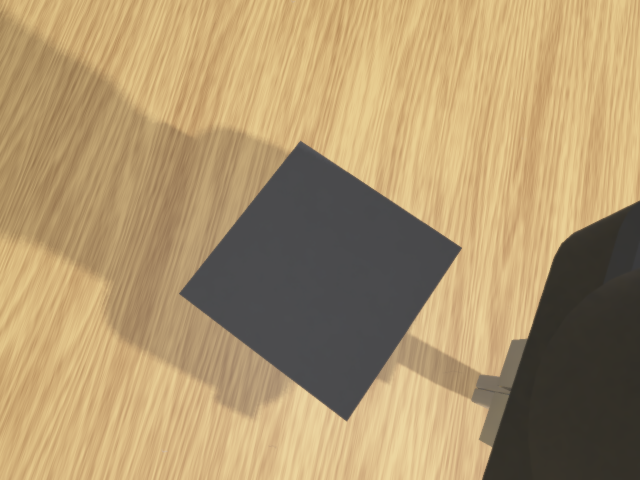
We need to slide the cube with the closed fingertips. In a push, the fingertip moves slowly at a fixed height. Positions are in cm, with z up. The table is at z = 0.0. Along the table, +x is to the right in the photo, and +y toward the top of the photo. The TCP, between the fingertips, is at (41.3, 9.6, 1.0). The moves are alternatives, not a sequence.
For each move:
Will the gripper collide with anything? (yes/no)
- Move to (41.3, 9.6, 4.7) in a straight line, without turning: no
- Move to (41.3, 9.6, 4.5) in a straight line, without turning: no
